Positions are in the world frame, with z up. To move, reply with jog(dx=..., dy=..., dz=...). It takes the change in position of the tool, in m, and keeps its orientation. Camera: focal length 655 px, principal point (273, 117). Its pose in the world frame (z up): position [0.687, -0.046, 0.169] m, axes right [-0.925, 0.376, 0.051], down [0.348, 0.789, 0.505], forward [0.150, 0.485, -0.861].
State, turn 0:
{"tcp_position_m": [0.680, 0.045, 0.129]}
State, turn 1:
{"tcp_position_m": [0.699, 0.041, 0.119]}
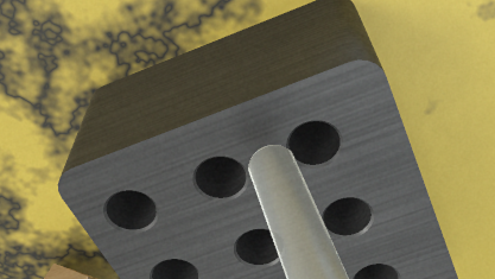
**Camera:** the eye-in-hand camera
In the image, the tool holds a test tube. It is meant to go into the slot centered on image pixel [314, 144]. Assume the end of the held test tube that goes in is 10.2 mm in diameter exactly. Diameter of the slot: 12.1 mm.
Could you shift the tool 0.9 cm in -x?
jog(dx=-0.009, dy=0.000, dz=0.000)
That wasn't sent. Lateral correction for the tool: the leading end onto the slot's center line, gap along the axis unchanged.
jog(dx=-0.009, dy=0.006, dz=0.000)
